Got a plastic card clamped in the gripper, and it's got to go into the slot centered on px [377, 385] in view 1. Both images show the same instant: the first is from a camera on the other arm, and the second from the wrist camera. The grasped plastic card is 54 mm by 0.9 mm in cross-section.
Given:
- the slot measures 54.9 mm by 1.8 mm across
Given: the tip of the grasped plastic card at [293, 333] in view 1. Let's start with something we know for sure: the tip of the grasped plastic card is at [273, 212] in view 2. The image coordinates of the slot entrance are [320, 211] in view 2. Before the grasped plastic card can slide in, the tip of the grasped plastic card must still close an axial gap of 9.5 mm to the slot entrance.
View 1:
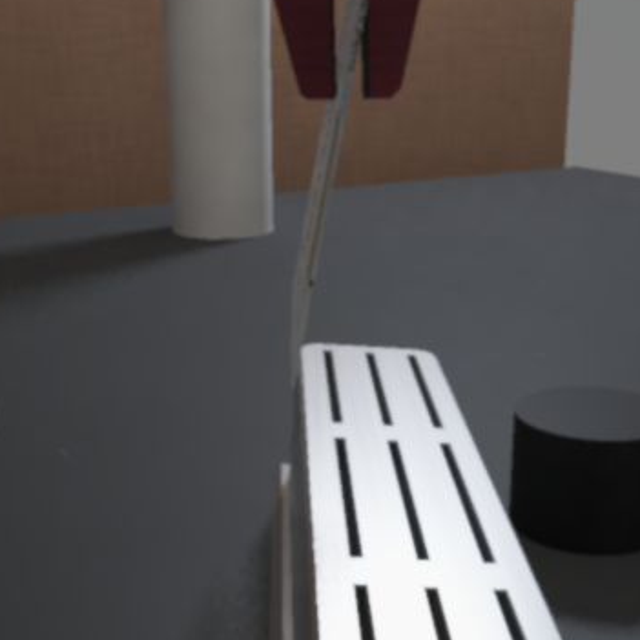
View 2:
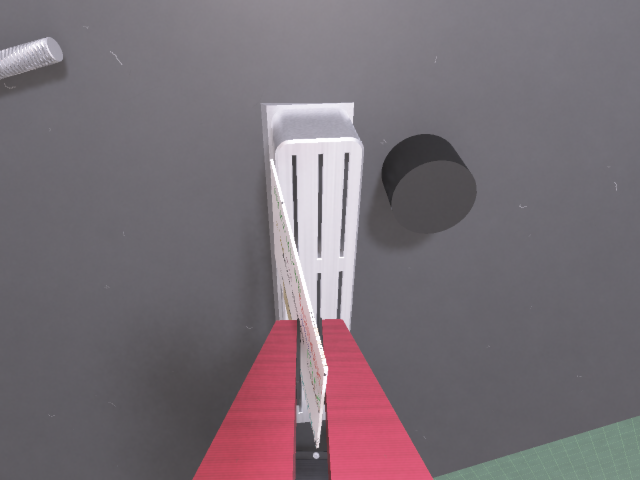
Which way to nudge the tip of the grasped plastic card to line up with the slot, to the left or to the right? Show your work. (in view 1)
Leading end at [293, 333], slot at [377, 385]
Gap along the axis ≈ 9.5 mm
Pushed straight in, it lands at [290, 371]
Its miss has a component of 88.2 px to the left
Scale that way ≈ 4.19 px/mm
Offset = 88.2 / 4.19 = 21.1 mm
Answer: right
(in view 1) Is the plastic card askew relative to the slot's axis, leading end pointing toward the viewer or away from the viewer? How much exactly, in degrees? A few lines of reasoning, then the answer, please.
If it were straight, the plastic card would be seen about 75° from end-on
It's seen about 65° from end-on
Its tail end leans 75 - 65 = 10° toward the viewer, so its leading end points away from the viewer
Answer: away, 10 degrees
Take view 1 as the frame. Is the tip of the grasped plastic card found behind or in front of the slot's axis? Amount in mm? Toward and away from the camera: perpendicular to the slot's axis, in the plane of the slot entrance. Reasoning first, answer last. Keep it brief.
View 1: leading end at [293, 333], slot at [377, 385]
View 2: leading end at [273, 212], slot at [320, 211]
Let g be the gap along the axis, d the offset away from view 1's camera, and s the offset to the right in view 1
s ≈ -21.1 mm
In view 1 it looks 10.5 mm out along the axis: 0.95 g + 0.3 d + 0.01 s = 10.5
In view 2 it looks -3.9 mm out along the axis: 0.55 g - 0.8 d + 0.23 s = -3.9
Solving: g = 9.6 mm, d = 5.4 mm
Answer: behind, 5.4 mm
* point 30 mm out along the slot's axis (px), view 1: [389, 260]
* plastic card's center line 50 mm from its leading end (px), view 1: [331, 128]
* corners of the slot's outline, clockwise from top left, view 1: [366, 353], [372, 353], [392, 424], [384, 424]
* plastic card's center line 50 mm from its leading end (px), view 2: [297, 311]
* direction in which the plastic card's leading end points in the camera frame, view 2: [-0.23, -0.71, 0.66]
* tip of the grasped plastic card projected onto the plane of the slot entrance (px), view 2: [272, 200]
